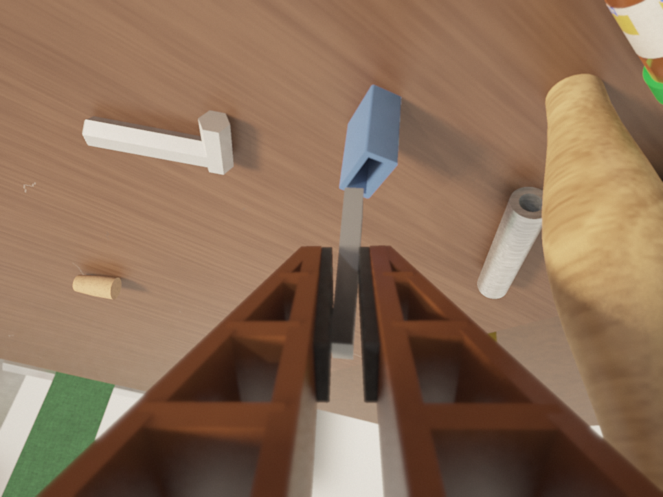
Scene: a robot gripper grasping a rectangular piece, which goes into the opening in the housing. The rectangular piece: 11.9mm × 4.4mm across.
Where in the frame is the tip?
(354,202)

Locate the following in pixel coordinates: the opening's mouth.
(367,176)

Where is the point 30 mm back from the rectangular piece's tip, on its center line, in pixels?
(344,318)

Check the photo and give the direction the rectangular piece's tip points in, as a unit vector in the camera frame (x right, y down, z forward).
[0.09, -0.88, 0.46]

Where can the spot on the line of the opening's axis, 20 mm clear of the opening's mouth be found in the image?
(360,242)

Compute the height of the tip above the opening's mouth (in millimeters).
8.8 mm

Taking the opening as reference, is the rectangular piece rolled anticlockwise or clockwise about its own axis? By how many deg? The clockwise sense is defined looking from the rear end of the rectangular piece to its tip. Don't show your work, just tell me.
anticlockwise, 25°

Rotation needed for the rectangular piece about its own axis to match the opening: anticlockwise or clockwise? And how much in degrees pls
clockwise, 25°

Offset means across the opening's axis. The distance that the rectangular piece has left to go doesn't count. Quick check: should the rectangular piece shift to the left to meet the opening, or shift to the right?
It should shift to the right.

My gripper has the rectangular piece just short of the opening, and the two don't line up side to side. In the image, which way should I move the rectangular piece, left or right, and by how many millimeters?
Right, 2.5 mm

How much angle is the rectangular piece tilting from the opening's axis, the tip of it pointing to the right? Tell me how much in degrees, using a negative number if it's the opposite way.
-2

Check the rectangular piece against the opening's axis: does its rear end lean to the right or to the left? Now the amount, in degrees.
right, 2°

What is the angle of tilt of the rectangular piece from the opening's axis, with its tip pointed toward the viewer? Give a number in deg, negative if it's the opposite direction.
3

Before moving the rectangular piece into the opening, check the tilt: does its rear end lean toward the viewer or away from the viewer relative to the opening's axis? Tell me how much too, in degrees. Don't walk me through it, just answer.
away, 3°
